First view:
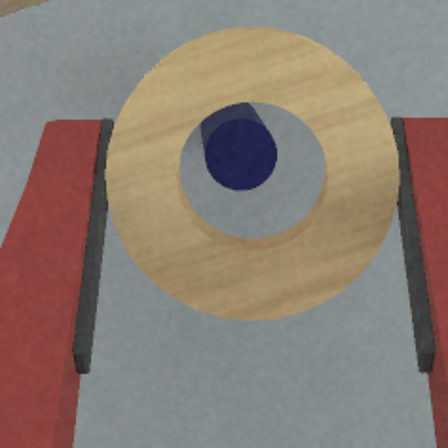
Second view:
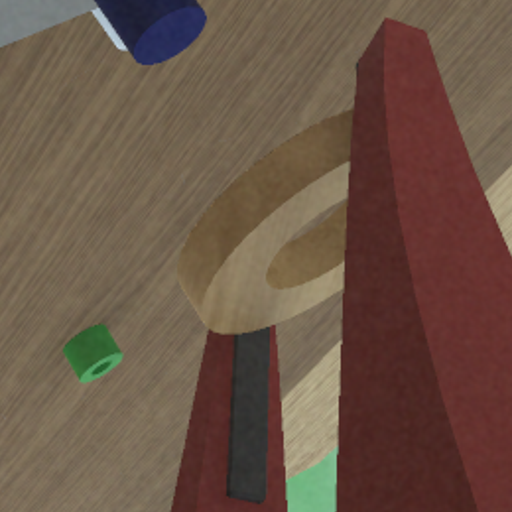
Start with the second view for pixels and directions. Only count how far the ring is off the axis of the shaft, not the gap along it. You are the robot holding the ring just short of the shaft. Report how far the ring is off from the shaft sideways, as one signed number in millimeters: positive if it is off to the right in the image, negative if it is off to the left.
+1.6 mm

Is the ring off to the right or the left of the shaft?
It's off to the right.

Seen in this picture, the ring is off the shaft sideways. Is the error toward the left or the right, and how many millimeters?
Toward the right, 1.6 mm

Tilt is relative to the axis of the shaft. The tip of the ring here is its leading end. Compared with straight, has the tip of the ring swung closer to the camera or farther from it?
farther

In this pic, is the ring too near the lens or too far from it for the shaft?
Too far
